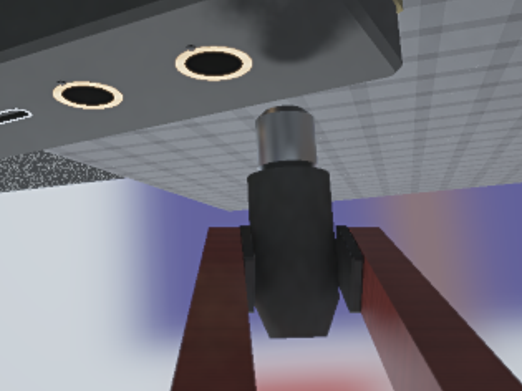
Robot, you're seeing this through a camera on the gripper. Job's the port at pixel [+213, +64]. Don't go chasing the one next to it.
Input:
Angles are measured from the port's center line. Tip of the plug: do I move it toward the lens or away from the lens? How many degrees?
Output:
Away from the lens, 3°

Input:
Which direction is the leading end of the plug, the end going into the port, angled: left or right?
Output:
left

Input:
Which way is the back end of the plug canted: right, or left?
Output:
It's canted right.

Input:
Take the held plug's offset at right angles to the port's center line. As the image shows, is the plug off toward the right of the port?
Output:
Yes

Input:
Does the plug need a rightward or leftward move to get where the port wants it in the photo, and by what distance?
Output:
Leftward, 14.9 mm
